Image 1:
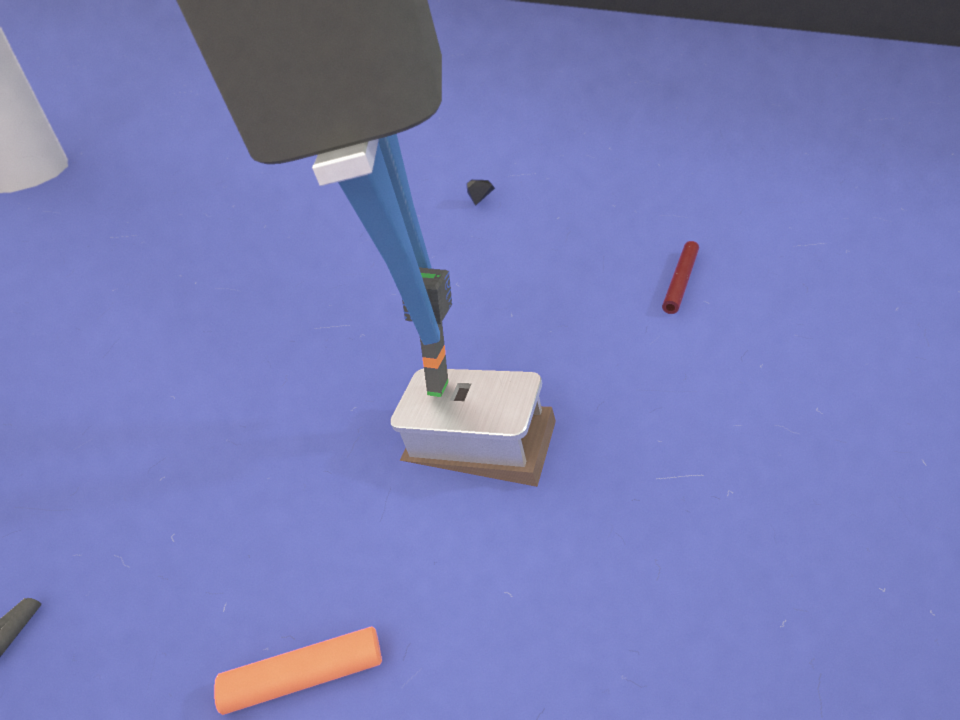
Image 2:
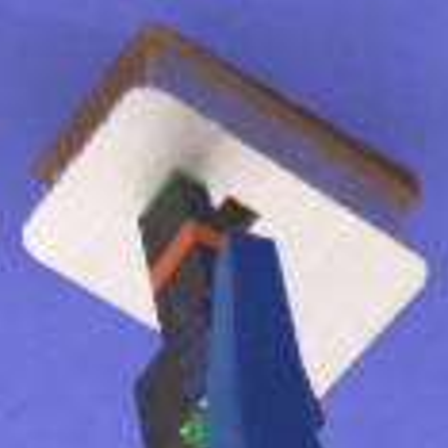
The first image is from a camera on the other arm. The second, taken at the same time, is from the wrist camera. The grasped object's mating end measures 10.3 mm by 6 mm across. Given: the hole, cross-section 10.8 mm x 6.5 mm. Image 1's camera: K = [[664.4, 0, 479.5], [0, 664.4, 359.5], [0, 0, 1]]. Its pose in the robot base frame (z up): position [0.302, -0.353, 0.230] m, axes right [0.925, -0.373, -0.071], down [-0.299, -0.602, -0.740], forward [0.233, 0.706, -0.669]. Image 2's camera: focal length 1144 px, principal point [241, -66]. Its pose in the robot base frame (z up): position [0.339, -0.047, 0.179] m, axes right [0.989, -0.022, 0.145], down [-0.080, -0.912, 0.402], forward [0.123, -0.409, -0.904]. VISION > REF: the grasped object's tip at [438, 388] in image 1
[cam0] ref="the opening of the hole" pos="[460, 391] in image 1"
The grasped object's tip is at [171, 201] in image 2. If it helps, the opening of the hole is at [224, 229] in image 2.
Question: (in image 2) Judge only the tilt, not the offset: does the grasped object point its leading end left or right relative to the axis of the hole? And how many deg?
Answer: left, 10°
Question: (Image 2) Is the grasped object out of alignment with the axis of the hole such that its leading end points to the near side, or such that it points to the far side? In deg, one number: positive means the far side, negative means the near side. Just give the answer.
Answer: 1
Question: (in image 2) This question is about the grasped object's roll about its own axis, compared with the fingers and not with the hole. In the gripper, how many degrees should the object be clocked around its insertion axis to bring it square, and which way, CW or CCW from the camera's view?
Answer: 18° CCW
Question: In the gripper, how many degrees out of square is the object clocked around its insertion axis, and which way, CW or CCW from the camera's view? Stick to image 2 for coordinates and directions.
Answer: 18° CW
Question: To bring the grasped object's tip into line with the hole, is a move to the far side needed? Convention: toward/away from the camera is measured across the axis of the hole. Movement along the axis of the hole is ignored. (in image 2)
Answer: yes
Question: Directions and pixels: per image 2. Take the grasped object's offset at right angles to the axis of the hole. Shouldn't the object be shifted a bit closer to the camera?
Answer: No
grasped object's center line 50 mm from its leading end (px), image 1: [425, 284]
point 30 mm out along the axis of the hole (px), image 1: [443, 336]
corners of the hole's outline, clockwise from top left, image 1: [457, 382], [471, 383], [464, 401], [449, 400]
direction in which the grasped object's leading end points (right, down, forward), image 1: [0.06, 0.81, 0.58]
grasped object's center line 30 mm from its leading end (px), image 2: [204, 322]
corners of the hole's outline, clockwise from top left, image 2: [228, 194], [261, 215], [220, 263], [187, 242]
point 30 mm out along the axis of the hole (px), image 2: [227, 358]
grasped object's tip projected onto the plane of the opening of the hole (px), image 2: [172, 197]
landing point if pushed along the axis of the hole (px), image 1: [438, 390]
